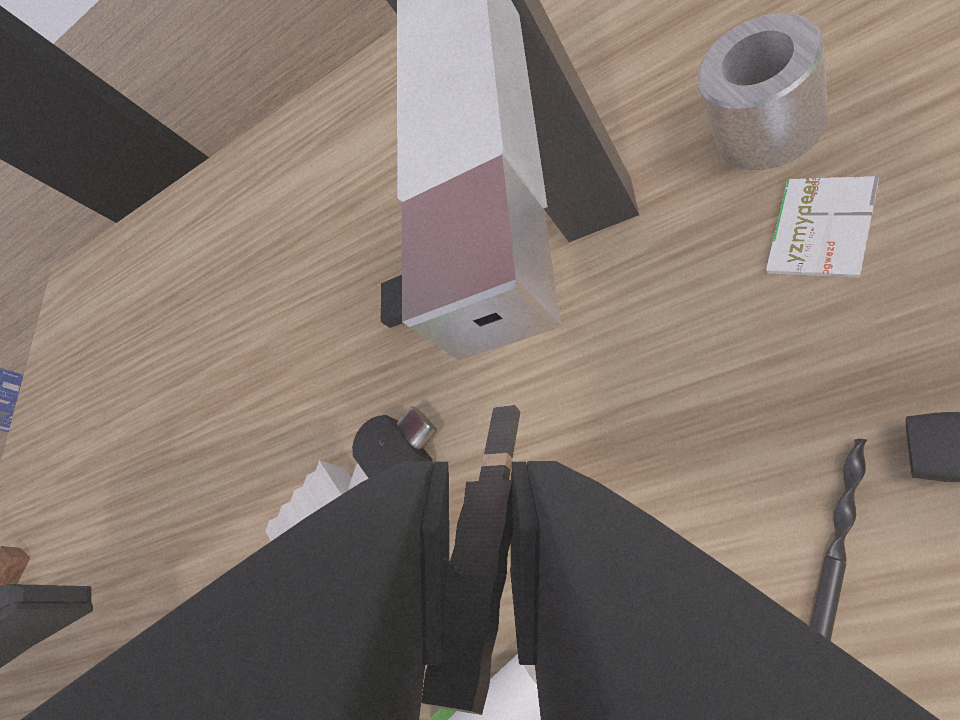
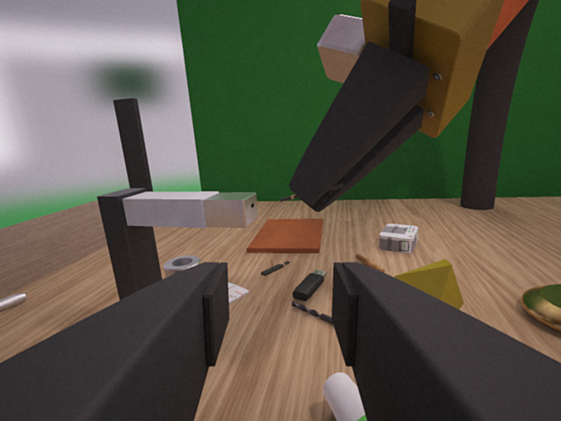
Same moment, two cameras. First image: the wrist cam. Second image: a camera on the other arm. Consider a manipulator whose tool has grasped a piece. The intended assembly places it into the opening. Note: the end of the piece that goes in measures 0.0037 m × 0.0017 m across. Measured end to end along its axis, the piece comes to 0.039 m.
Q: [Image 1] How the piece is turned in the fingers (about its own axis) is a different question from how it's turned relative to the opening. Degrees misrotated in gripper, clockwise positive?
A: -29°

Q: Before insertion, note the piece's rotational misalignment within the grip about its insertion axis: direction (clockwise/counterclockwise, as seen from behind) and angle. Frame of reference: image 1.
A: Counterclockwise, 29°

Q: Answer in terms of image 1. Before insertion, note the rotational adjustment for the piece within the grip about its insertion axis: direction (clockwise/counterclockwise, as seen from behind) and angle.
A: Clockwise, 29°

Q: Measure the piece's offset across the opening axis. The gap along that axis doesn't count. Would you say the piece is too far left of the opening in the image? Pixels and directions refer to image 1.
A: No

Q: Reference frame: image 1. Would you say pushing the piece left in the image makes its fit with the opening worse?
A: No

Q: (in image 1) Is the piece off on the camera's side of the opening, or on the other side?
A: the camera's side

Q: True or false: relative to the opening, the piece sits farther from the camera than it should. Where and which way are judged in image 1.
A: False

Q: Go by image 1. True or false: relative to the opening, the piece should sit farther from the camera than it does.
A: True

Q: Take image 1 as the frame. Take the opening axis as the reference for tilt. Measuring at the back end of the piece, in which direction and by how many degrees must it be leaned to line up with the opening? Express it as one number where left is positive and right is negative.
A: -14°

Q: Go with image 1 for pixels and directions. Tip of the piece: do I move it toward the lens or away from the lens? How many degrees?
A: Toward the lens, 9°

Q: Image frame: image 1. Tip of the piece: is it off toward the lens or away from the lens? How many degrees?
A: Away from the lens, 9°

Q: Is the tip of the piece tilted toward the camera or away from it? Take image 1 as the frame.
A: away
